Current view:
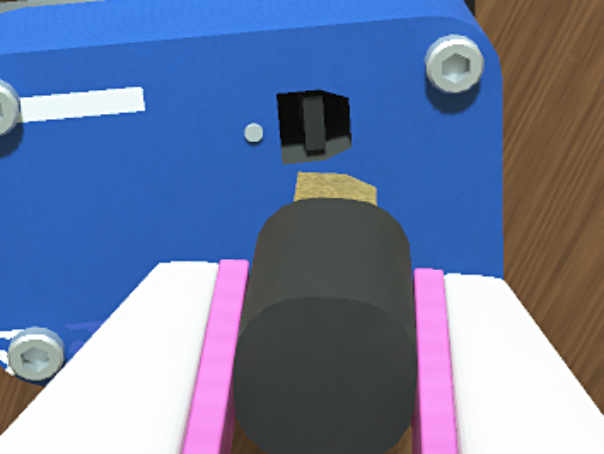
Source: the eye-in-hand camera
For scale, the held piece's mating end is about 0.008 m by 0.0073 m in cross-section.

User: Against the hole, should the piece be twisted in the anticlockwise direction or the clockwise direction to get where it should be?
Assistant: anticlockwise

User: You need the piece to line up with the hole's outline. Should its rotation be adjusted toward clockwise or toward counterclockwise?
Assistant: It should be adjusted toward counterclockwise.

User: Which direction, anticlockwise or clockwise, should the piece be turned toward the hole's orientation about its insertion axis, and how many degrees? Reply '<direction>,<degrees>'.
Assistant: anticlockwise,6.0

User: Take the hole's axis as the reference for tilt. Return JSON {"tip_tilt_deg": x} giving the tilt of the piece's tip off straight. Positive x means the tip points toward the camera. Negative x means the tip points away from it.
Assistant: {"tip_tilt_deg": -5.3}

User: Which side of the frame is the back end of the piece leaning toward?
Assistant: Left
